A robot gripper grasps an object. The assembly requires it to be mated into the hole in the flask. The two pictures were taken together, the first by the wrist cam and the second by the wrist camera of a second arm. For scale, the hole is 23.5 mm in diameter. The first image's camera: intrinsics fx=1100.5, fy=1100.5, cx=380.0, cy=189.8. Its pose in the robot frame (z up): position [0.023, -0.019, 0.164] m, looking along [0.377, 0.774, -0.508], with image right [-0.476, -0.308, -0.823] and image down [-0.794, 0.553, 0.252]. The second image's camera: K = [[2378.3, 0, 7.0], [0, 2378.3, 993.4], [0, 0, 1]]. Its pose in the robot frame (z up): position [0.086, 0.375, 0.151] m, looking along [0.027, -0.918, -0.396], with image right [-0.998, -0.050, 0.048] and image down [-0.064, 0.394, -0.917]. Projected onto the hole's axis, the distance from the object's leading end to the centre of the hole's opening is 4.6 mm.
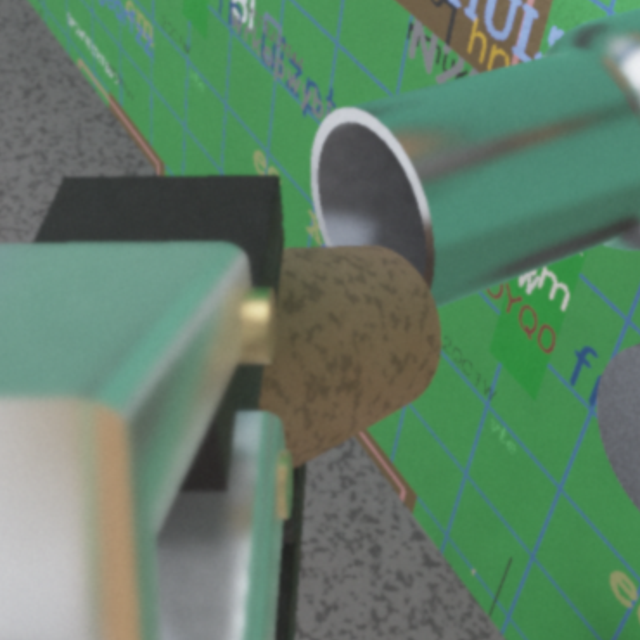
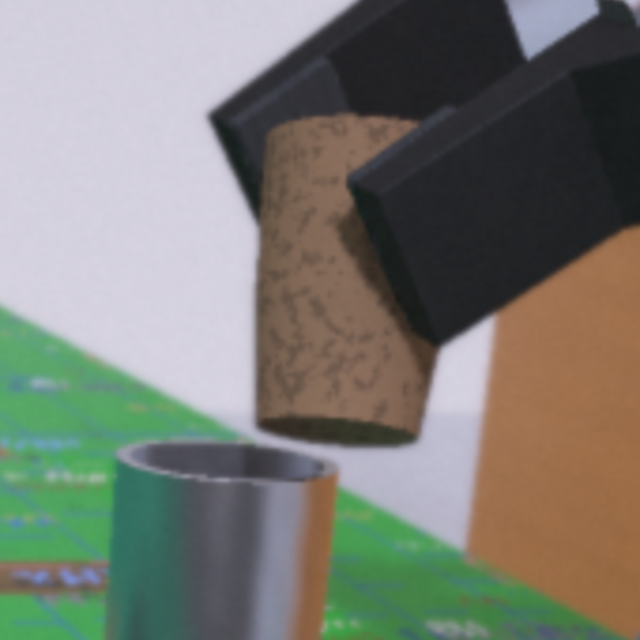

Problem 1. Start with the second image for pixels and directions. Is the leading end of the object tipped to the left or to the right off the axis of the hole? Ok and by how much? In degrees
Left, 1 deg

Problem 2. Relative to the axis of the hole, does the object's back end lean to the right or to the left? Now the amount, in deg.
Right, 1 deg

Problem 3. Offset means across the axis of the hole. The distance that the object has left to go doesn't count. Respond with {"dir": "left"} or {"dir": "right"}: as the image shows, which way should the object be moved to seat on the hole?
{"dir": "left"}

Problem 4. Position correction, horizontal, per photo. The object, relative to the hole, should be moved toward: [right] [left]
Left

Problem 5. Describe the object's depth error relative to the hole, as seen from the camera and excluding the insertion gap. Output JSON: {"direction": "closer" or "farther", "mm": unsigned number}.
{"direction": "closer", "mm": 2.8}

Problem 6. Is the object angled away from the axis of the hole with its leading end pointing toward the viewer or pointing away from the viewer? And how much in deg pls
Toward, 19 deg

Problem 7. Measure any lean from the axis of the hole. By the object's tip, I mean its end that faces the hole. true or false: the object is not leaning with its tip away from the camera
true
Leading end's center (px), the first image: [376, 326]
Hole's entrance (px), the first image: [368, 215]
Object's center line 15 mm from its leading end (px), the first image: [284, 352]
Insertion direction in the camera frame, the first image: [0.82, -0.25, 0.51]
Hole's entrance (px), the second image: [227, 460]
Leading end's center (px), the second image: [336, 432]
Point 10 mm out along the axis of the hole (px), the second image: [234, 375]
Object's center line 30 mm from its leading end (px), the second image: [367, 173]
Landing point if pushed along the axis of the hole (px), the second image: [332, 471]
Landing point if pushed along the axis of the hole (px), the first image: [407, 314]

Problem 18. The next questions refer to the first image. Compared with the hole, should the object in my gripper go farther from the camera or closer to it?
It should go farther from the camera.

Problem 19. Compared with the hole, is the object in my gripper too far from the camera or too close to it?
It's too close to the camera.

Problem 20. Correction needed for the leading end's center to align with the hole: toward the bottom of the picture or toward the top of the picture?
Up

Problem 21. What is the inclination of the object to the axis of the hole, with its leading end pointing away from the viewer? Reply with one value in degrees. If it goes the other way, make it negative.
19
